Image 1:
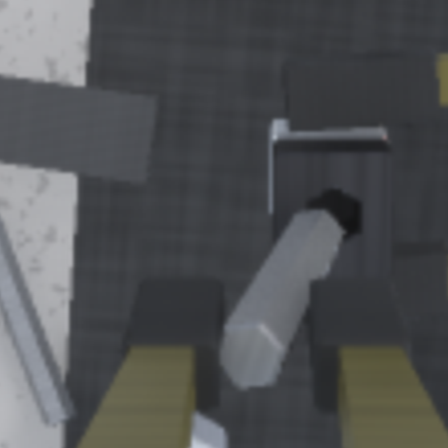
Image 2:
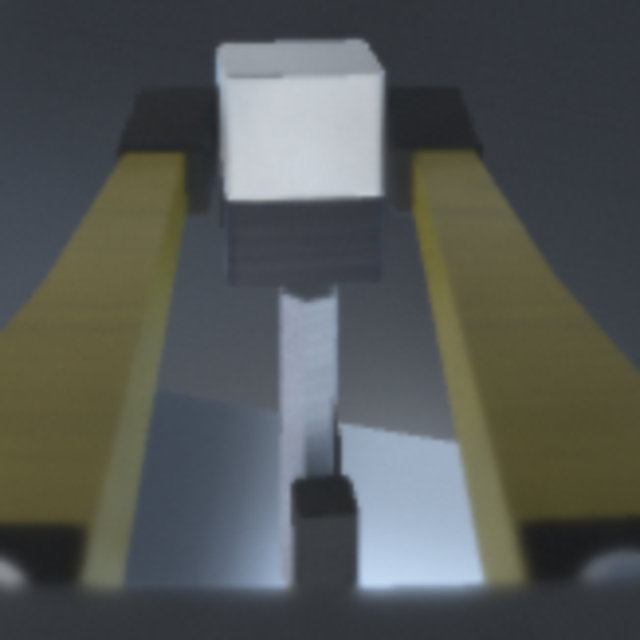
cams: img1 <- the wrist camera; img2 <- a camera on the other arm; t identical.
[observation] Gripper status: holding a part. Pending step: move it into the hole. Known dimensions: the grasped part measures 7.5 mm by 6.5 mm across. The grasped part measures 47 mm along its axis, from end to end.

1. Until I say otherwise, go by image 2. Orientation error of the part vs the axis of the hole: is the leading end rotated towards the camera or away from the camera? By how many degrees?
Towards, 10°
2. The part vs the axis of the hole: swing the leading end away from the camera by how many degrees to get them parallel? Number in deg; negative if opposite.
10
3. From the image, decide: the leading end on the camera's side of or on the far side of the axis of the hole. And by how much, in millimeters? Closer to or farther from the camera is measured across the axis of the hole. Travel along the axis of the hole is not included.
Far side, 2.5 mm
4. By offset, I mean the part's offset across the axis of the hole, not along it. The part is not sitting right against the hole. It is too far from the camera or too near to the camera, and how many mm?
Too far from the camera, by 2.5 mm.
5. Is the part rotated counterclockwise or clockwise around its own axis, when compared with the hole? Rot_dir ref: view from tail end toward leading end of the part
Clockwise
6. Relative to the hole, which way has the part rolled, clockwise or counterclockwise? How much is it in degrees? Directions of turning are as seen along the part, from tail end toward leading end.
Clockwise, 19°
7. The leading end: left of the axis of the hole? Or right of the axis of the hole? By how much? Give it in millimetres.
Right, 1.0 mm
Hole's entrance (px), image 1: (333, 217)
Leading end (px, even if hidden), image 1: (316, 234)
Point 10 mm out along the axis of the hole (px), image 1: (337, 237)
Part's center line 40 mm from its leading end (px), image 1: (261, 333)
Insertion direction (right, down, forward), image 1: [-0.02, -0.32, 0.95]
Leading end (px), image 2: (309, 282)
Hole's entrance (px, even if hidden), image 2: (300, 260)
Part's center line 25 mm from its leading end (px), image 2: (306, 448)
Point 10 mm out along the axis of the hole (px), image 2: (301, 339)
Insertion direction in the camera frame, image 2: [-0.01, -0.96, -0.29]
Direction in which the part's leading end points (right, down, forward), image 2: [0.02, -0.90, -0.44]
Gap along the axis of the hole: 3.7 mm
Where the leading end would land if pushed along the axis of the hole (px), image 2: (309, 252)
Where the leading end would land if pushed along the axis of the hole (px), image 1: (315, 227)
